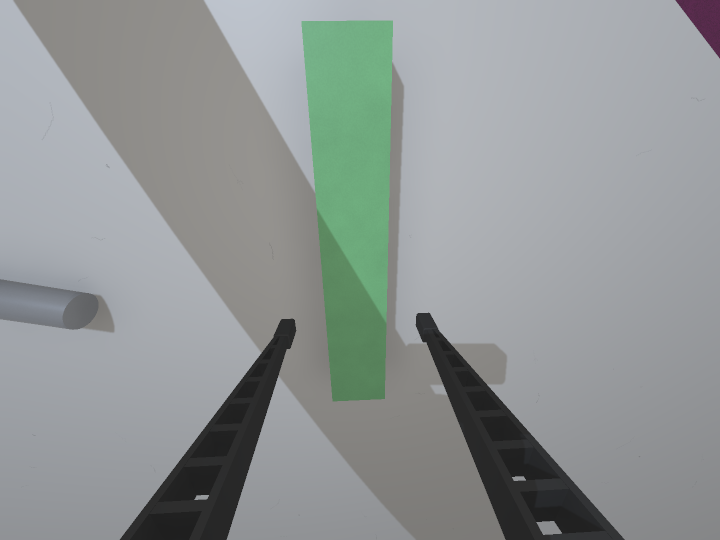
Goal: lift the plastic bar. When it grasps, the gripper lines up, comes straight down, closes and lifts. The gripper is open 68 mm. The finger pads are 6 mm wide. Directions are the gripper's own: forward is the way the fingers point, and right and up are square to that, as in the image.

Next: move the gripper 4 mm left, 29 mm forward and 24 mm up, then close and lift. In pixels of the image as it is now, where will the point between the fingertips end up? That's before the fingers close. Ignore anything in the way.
(347, 264)

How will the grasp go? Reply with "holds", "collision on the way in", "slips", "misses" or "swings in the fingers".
misses

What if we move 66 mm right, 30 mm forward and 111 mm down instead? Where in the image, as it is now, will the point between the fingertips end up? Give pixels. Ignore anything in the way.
(438, 411)

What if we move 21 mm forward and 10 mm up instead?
(354, 289)
